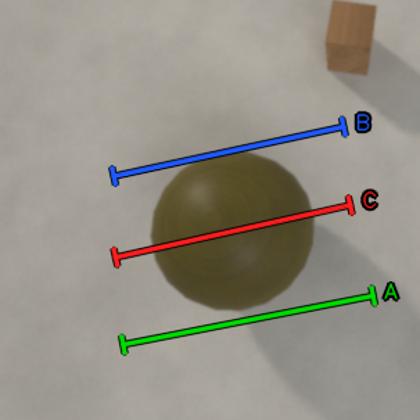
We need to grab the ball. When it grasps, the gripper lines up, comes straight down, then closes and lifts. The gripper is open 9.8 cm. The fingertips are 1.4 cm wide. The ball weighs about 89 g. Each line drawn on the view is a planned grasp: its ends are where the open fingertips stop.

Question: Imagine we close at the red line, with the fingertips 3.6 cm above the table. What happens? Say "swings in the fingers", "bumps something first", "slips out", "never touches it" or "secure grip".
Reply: secure grip
